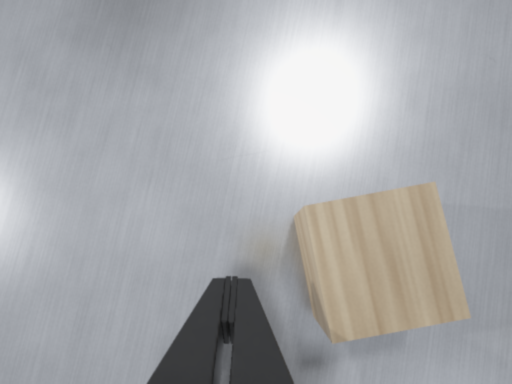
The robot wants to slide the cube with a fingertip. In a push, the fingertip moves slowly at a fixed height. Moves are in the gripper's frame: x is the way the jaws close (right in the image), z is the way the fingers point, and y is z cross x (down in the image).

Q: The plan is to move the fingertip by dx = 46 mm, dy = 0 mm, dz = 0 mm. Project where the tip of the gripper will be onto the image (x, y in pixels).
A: (377, 290)

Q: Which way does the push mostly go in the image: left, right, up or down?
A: right

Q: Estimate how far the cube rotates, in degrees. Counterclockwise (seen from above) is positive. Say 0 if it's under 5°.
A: 29
